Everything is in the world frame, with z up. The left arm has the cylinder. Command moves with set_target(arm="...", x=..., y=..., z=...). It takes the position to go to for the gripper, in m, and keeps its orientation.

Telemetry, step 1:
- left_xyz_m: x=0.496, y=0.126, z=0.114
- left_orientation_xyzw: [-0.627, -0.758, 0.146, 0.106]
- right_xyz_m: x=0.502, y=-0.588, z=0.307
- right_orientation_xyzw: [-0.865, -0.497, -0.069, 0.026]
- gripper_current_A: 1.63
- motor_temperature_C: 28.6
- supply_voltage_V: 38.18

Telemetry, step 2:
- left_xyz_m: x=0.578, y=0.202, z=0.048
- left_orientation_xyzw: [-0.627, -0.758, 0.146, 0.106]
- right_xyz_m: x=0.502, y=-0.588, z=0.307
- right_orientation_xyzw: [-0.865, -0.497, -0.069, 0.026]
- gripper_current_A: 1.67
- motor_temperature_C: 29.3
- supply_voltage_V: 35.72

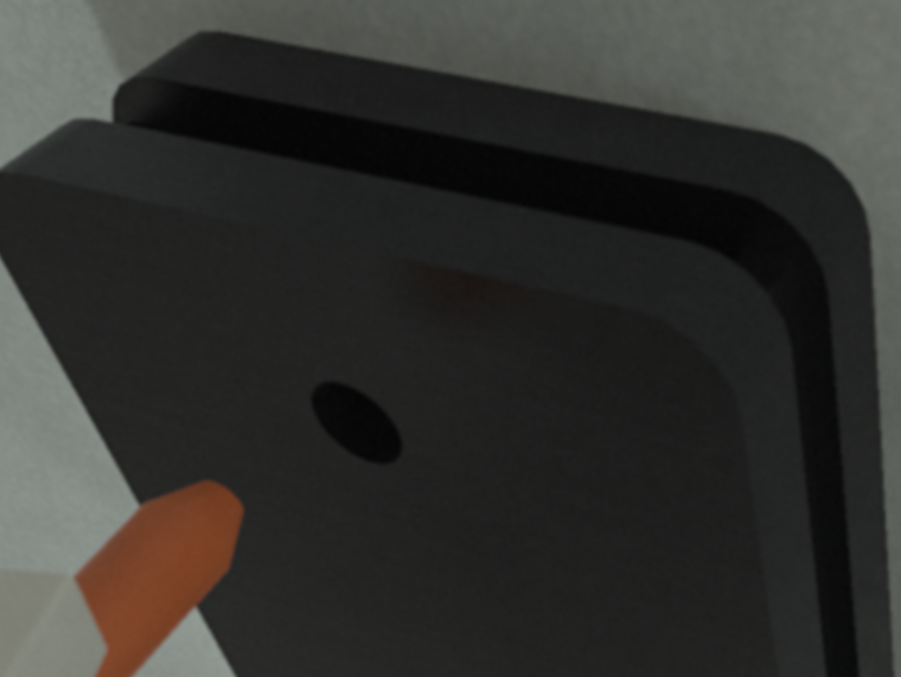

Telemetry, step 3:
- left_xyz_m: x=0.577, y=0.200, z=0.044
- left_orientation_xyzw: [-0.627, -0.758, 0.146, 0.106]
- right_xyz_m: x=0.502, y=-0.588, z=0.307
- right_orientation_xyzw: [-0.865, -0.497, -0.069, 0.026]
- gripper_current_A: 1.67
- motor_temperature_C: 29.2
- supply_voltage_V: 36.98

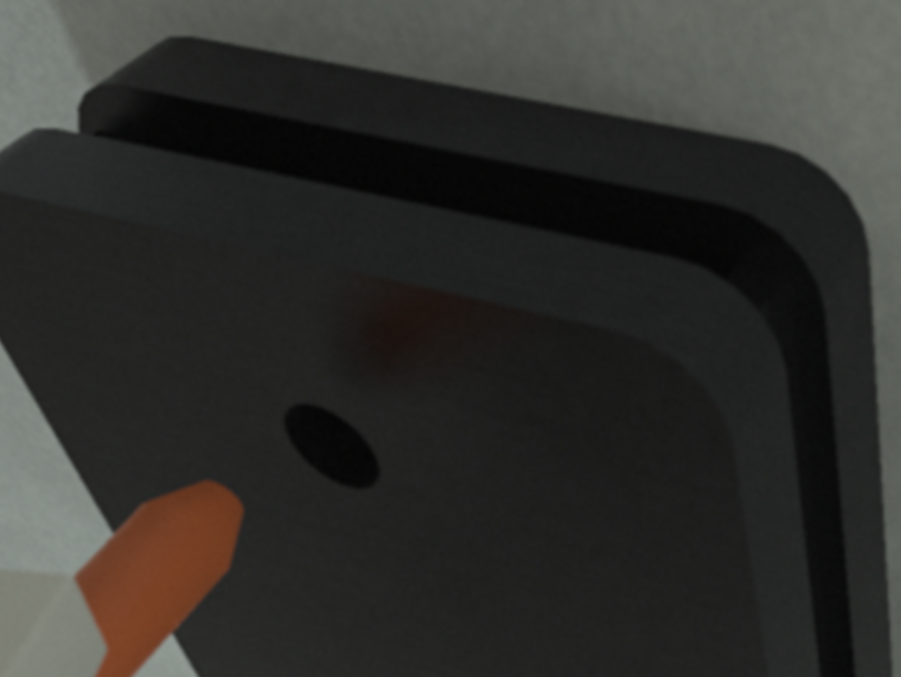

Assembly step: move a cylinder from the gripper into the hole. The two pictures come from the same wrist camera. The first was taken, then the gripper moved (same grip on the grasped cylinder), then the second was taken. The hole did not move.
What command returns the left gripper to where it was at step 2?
set_target(arm="left", x=0.578, y=0.202, z=0.048)
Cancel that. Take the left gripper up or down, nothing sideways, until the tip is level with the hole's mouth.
set_target(arm="left", x=0.577, y=0.200, z=0.037)
